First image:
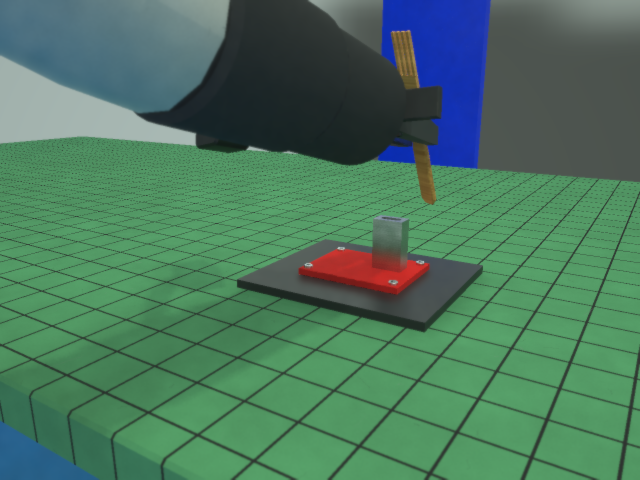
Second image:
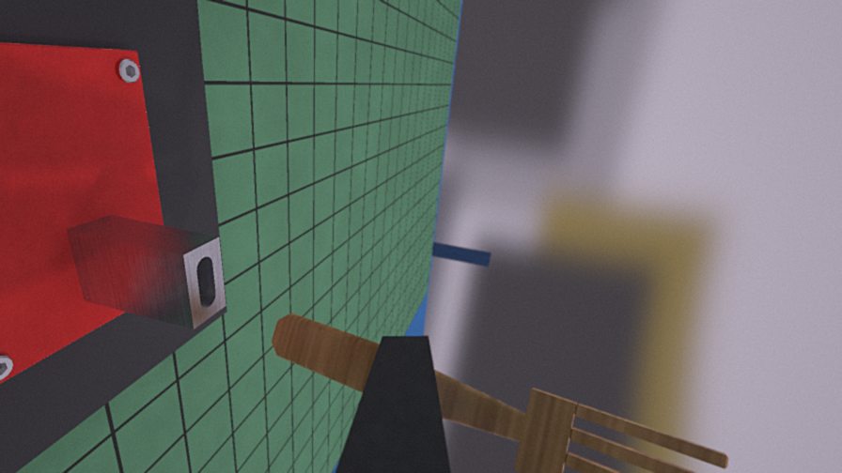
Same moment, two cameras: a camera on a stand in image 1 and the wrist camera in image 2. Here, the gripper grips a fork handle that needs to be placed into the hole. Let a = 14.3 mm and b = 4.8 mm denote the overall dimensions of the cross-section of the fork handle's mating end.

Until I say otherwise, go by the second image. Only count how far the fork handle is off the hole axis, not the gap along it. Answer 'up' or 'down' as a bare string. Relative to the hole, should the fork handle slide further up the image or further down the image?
up
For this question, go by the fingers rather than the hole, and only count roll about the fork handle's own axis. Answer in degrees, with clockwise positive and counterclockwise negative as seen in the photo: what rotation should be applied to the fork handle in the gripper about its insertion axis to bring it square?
-31°
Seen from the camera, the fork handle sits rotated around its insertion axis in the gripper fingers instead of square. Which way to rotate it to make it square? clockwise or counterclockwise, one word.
counterclockwise
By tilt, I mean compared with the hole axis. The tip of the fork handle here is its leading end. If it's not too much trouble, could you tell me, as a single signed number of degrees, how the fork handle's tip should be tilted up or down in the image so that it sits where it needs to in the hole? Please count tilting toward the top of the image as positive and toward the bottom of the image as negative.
-5°
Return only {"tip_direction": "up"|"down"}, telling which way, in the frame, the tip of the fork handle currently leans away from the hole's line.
{"tip_direction": "up"}
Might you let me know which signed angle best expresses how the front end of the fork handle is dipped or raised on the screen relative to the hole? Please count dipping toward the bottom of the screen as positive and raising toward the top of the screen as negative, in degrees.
-5°
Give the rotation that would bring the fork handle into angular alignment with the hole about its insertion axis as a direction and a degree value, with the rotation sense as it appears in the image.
anticlockwise 31 deg
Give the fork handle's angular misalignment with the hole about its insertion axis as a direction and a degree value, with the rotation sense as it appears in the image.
clockwise 31 deg
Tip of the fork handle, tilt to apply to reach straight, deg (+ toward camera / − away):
17°
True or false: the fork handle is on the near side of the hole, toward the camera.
False
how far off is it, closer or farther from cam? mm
farther, 26.2 mm
